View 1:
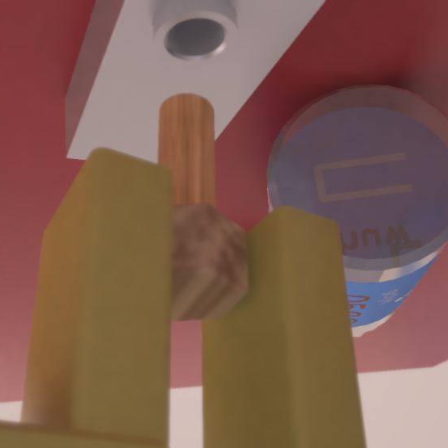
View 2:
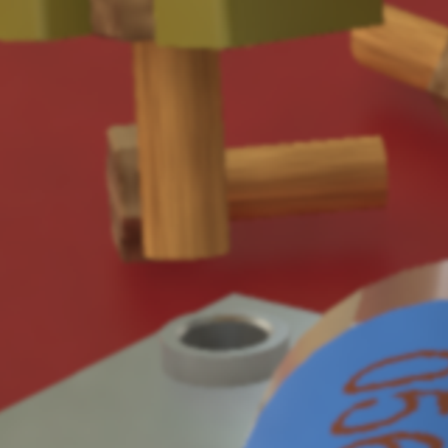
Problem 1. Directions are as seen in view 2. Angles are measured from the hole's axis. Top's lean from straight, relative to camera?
12° away from the camera.
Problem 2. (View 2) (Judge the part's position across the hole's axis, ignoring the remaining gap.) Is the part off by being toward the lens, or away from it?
Toward the lens, 3.3 mm.
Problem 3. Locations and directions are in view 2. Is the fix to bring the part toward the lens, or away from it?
Away from the lens, 3.3 mm.
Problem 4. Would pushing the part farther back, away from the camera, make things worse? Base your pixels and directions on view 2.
No
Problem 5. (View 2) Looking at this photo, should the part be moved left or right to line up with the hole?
It should be moved right.
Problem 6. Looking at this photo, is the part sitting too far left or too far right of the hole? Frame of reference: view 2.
It's sitting too far left.
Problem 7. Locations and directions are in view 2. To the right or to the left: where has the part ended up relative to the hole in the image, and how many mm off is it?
To the left, 3.6 mm
